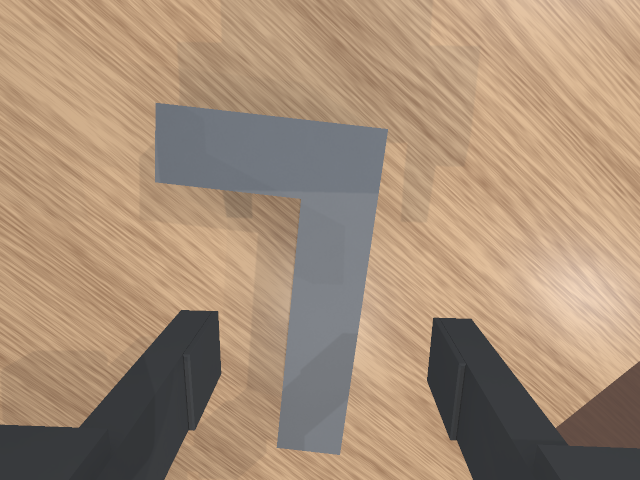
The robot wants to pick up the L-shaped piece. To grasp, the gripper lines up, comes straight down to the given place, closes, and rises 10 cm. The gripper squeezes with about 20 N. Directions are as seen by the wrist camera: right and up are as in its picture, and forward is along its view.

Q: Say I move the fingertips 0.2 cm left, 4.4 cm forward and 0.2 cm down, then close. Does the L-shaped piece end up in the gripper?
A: Yes.

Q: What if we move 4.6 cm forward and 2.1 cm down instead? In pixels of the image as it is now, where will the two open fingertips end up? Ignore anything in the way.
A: (247, 364) and (399, 369)

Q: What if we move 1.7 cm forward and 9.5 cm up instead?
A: (232, 62) and (416, 65)

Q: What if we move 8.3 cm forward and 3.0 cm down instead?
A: (260, 359) and (385, 363)

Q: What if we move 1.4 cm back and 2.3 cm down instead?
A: (207, 436) and (443, 445)
